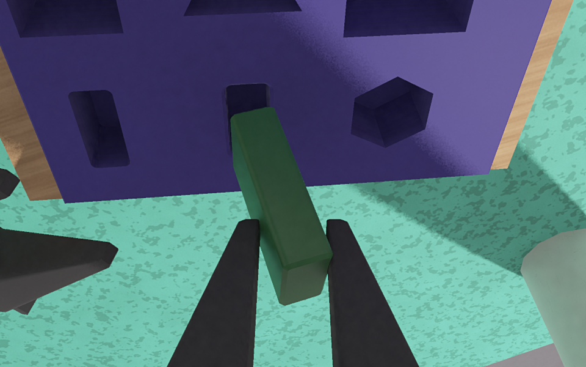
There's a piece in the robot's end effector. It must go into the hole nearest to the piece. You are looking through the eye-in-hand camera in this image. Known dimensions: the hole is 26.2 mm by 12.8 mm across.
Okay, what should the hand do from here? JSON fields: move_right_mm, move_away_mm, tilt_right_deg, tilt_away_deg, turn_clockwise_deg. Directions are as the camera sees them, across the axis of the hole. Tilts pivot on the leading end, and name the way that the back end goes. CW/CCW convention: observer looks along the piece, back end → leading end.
{"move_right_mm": -0.4, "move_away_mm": 6.1, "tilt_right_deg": -13, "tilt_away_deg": -14, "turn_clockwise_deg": 0}

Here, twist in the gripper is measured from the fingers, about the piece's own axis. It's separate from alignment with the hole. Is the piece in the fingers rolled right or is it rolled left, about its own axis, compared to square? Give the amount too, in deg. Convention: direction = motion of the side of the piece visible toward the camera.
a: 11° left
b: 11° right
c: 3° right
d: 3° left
c

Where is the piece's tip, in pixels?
[252, 137]

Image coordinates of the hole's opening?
[249, 122]

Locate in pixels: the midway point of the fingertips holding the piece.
[292, 228]

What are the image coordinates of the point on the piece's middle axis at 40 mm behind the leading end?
[300, 268]

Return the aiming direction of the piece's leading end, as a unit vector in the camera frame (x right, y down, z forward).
[-0.32, -0.82, 0.48]

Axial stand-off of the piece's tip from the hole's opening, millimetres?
13.8 mm

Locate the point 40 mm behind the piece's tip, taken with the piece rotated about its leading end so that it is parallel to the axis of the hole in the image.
[262, 254]

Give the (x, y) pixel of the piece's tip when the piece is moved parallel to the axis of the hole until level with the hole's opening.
[249, 105]
